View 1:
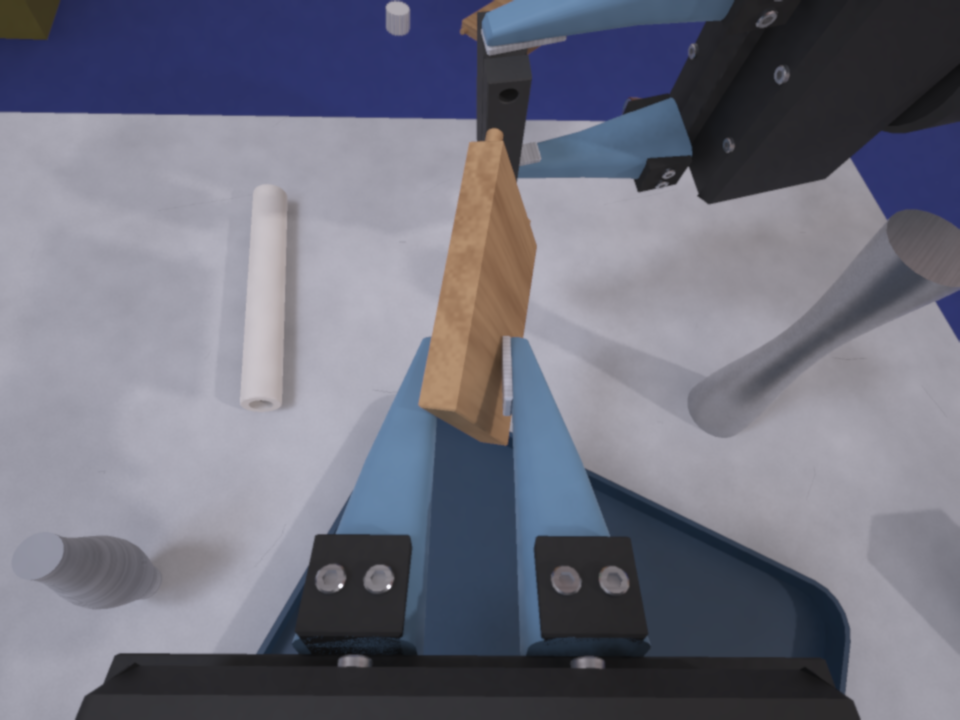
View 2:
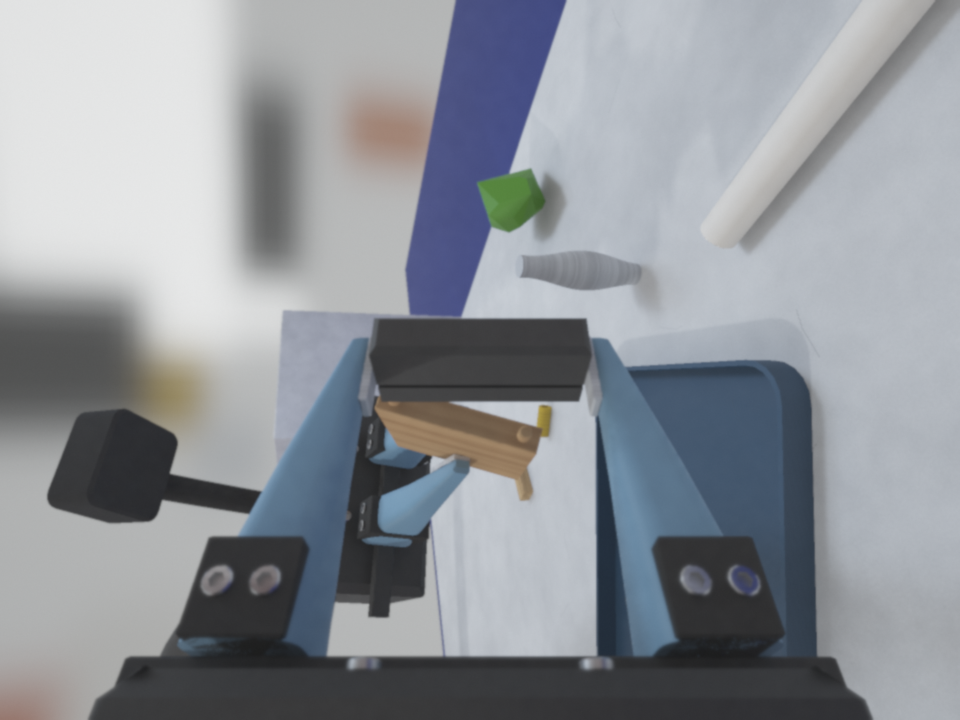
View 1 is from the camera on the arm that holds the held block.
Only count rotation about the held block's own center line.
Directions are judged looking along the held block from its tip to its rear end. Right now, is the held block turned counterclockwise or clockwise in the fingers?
Clockwise
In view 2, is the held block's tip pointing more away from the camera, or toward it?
Toward
